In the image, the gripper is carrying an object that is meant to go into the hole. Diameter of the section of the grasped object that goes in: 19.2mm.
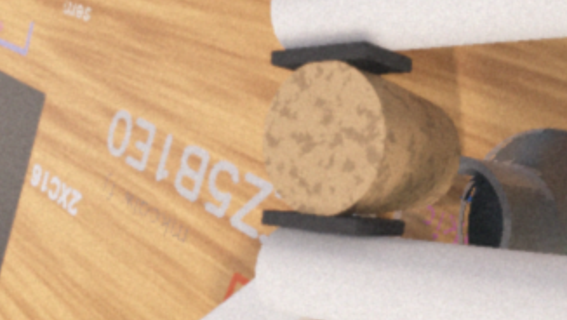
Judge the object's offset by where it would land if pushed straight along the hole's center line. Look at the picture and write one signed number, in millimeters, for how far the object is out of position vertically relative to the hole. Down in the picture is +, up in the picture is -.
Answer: -10.7 mm

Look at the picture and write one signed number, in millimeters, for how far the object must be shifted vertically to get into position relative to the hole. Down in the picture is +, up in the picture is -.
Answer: +10.7 mm

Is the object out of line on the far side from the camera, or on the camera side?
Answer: On the far side from the camera, 3.1 mm.

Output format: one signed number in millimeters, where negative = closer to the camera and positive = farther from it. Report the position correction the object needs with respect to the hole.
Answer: -3.1
